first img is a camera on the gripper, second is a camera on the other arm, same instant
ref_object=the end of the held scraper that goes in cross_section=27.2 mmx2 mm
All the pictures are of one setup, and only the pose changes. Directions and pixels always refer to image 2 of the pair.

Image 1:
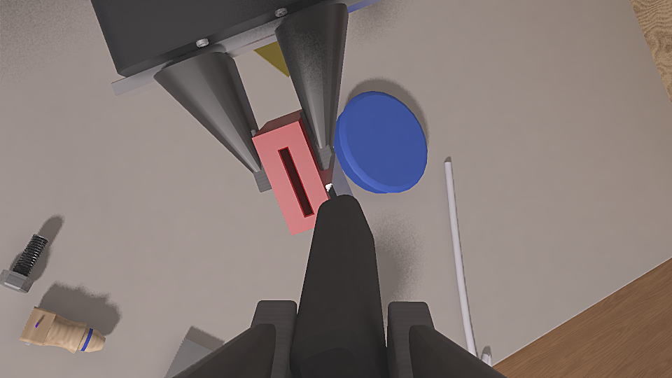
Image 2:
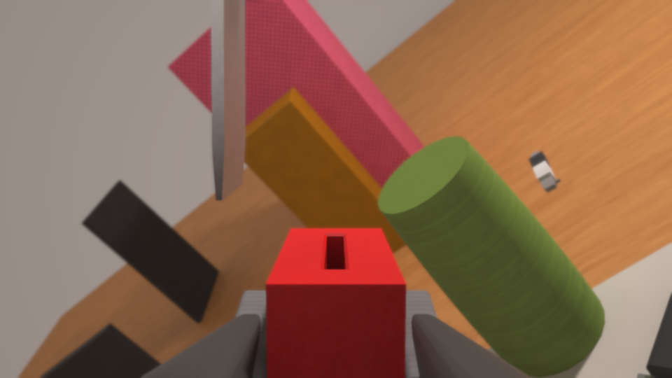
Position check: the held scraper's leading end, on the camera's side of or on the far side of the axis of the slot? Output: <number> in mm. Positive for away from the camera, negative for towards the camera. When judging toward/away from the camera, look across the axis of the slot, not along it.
7.2
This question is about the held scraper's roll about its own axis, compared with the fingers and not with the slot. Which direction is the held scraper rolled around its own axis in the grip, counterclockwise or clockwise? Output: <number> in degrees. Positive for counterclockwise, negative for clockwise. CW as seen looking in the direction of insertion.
23
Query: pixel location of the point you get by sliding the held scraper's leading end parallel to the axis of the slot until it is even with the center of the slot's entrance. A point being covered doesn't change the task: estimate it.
(231, 242)
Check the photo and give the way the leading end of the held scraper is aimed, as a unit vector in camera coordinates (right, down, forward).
[-0.02, 0.99, 0.11]

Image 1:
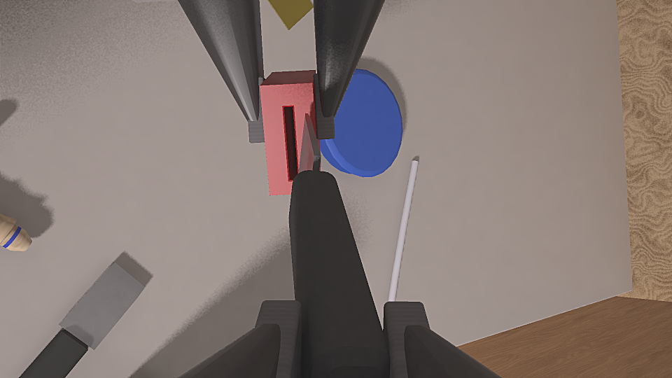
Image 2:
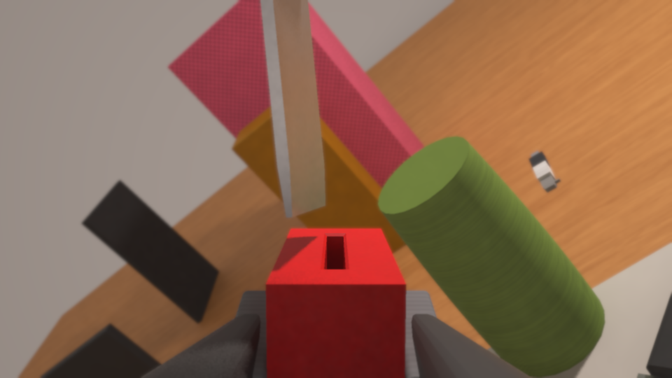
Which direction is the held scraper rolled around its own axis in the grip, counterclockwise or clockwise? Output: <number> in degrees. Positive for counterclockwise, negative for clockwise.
-7
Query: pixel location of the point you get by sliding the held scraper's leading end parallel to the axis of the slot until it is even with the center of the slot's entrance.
(308, 248)
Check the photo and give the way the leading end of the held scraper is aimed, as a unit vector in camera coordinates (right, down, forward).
[0.10, 0.99, 0.02]

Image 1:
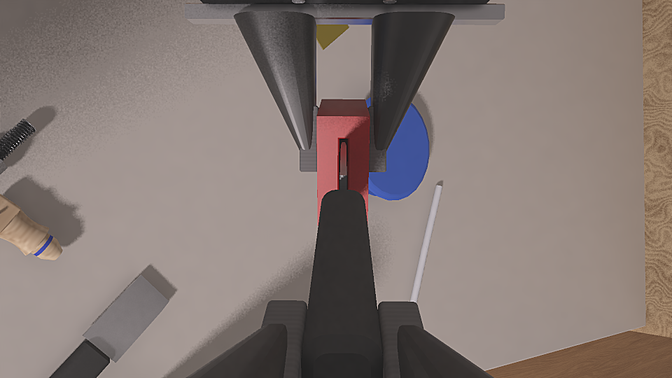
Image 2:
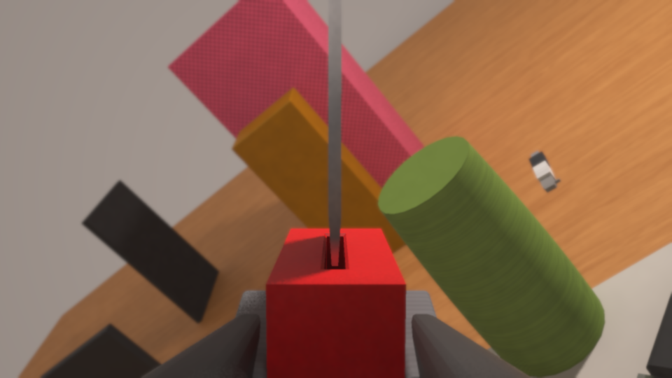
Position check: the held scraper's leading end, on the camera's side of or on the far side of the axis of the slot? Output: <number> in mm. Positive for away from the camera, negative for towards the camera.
0.0
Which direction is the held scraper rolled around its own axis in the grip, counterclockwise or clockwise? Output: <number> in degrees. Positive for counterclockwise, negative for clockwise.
0
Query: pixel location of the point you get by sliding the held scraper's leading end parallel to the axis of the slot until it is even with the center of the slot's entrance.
(335, 248)
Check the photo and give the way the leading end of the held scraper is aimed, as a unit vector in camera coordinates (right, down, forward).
[0.00, 0.99, 0.11]

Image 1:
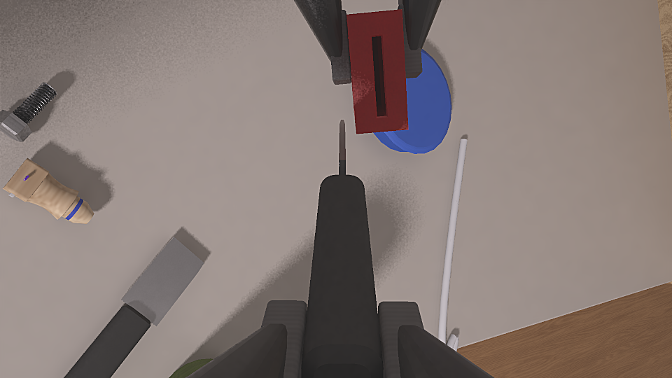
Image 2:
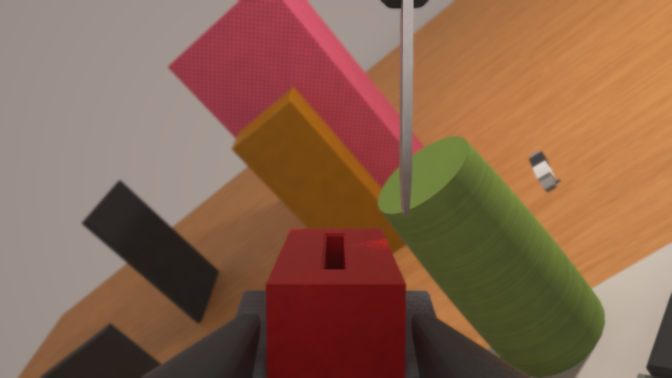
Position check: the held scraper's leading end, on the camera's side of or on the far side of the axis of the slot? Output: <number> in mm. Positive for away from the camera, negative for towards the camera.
27.7
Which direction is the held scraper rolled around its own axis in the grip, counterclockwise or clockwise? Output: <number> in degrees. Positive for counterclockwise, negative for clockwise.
0
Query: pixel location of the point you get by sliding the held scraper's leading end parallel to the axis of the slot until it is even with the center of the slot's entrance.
(404, 223)
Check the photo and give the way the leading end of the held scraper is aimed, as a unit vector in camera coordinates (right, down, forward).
[0.00, 1.00, 0.03]

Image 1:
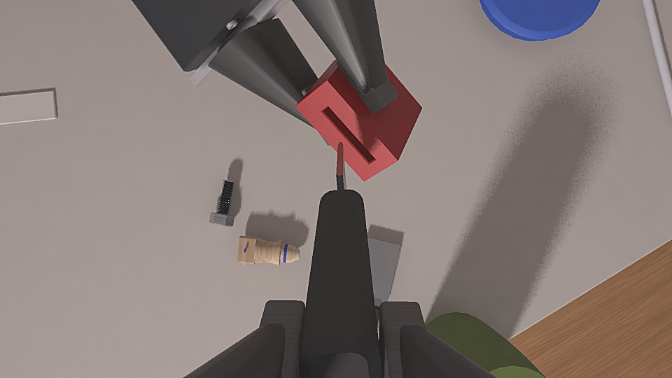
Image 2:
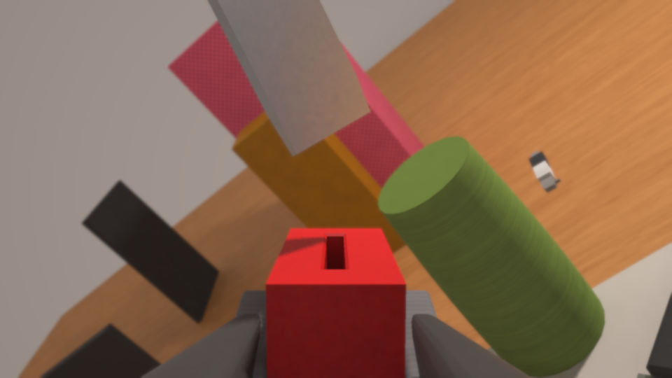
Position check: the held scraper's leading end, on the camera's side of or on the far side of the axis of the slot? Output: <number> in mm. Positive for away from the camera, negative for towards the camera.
6.7
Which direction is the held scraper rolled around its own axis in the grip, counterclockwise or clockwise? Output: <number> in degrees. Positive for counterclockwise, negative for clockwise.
5
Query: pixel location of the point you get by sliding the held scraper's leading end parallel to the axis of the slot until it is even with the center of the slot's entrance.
(335, 241)
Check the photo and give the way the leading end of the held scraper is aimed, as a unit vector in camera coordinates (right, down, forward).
[0.45, 0.88, 0.13]

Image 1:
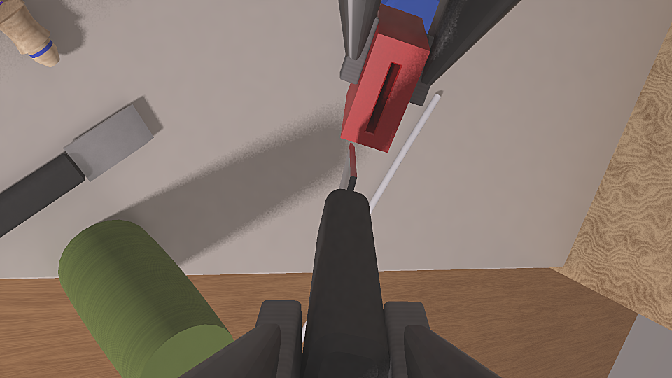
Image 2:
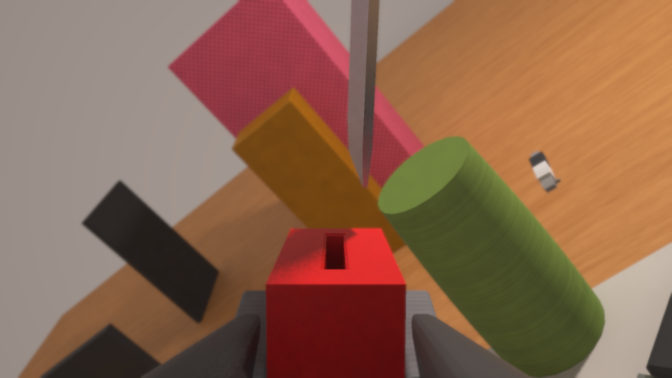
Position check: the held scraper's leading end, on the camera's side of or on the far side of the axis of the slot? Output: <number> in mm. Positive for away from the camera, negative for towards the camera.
29.0
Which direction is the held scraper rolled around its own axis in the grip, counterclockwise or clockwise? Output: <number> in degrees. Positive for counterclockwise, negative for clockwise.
-13
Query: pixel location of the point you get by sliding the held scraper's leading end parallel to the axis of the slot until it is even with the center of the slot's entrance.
(356, 221)
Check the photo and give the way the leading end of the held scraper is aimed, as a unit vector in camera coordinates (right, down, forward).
[-0.02, 0.93, 0.36]
